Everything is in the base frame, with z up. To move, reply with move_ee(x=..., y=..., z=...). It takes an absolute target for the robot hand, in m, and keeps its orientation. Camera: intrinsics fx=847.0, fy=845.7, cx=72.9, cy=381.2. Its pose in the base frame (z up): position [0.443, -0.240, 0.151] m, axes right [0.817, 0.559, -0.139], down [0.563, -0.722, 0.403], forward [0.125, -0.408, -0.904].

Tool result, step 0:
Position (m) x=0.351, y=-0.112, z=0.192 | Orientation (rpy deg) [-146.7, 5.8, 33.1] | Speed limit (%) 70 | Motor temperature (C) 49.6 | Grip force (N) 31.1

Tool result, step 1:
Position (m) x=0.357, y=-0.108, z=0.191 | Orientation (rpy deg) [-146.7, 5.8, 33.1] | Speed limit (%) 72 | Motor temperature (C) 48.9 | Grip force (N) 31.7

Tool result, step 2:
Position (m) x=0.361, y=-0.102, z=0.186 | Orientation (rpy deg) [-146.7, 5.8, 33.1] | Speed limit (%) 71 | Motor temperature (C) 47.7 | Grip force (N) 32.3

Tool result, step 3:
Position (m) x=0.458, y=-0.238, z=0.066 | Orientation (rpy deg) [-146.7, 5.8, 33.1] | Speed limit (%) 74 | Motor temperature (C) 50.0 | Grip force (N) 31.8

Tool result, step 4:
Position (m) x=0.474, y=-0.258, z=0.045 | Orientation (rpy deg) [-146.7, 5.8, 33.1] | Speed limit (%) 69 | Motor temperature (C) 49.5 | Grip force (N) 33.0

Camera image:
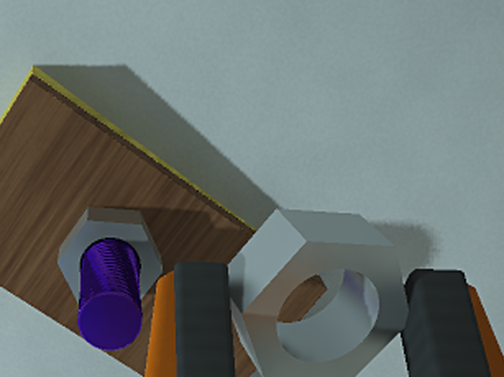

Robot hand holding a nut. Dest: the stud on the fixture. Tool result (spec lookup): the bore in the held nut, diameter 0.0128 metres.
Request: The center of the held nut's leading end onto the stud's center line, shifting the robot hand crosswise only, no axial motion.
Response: move_ee(x=0.466, y=-0.289, z=0.046)
